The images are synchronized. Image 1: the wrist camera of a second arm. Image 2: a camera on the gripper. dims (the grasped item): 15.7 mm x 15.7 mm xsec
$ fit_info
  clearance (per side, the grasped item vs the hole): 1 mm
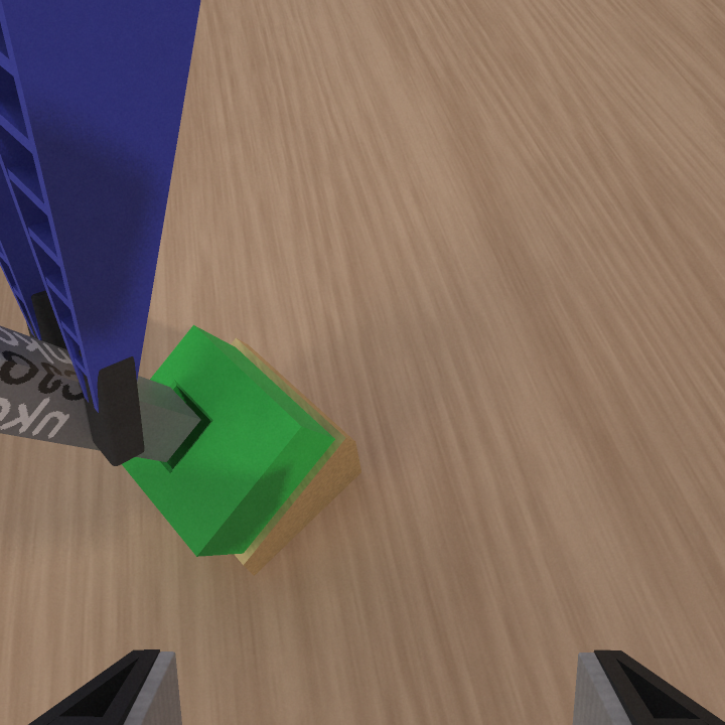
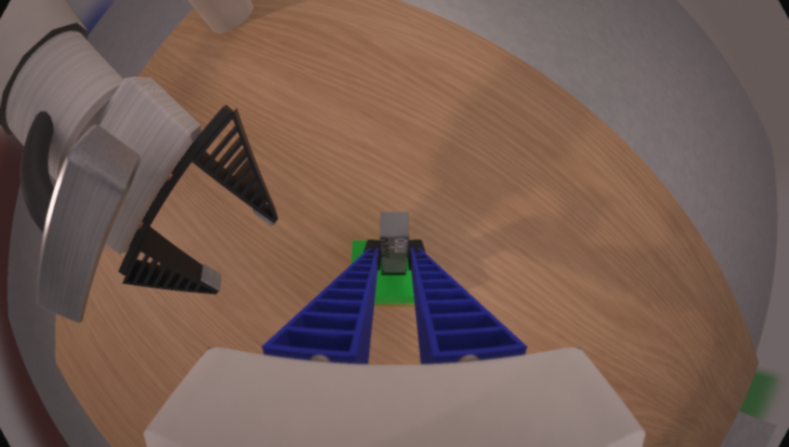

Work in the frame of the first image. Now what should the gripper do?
It's lined up and straight, so guide it straight in.
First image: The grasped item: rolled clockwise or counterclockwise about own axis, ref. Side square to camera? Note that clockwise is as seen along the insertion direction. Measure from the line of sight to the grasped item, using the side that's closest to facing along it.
Clockwise
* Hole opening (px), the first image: [172, 425]
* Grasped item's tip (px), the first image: [169, 424]
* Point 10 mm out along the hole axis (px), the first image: [149, 419]
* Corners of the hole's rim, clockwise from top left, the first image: [174, 384], [209, 420], [170, 468], [137, 430]
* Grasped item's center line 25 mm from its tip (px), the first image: [106, 407]
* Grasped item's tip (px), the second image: [394, 262]
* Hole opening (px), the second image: [393, 263]
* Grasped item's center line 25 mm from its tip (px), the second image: [394, 250]
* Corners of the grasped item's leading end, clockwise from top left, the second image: [384, 253], [404, 253], [405, 272], [383, 272]
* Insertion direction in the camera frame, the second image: [0.00, 0.47, 0.88]
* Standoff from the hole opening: 1.2 mm
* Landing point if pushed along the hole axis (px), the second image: [394, 263]
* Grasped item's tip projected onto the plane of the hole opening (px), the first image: [171, 424]
